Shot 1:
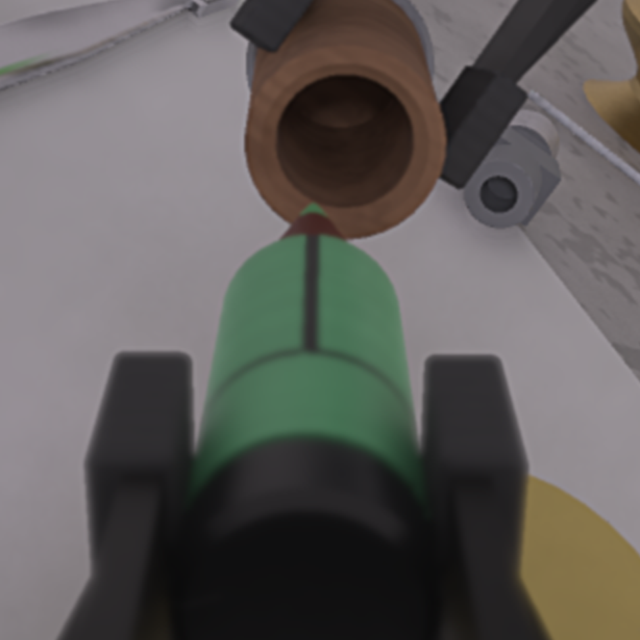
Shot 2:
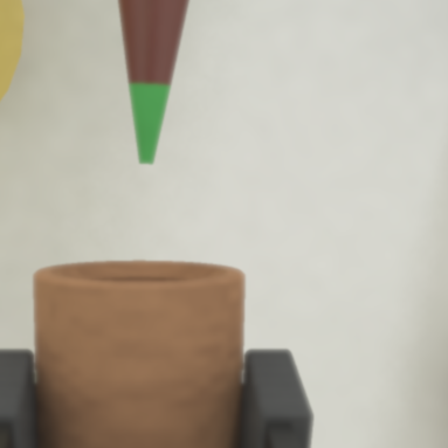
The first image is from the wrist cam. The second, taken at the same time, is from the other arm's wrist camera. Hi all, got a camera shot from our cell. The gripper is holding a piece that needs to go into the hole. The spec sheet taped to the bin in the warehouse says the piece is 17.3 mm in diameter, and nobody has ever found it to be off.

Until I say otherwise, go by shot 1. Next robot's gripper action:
Tilt the piece's rear end 4 degrees away from the camera, pivoting on its leading end. Shift the piece 4.2 mm right and 3.9 mm towards the camera. Then push it straight in.

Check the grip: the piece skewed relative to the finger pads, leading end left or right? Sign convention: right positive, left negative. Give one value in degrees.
0

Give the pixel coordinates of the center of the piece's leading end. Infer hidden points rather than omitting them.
(313, 210)

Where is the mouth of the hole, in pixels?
(345, 146)

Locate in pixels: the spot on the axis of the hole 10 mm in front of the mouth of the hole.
(346, 171)

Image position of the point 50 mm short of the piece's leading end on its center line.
(310, 369)

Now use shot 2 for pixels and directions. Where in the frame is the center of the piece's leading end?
(146, 163)

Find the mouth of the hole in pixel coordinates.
(139, 270)

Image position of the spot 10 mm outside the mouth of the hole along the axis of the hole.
(139, 187)

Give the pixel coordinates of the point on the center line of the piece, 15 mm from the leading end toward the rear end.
(151, 36)

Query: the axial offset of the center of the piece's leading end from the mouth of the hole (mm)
12.8 mm

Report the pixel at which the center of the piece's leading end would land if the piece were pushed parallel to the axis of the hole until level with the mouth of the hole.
(146, 265)

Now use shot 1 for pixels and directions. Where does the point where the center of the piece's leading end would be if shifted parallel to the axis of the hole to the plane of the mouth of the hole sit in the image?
(313, 176)

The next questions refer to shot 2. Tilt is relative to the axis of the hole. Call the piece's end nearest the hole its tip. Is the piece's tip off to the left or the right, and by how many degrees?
The left, 2°

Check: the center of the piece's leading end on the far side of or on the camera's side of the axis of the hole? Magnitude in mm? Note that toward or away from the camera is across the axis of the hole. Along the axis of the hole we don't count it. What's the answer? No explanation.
Far side, 5.6 mm

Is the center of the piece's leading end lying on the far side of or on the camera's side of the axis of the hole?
Far side
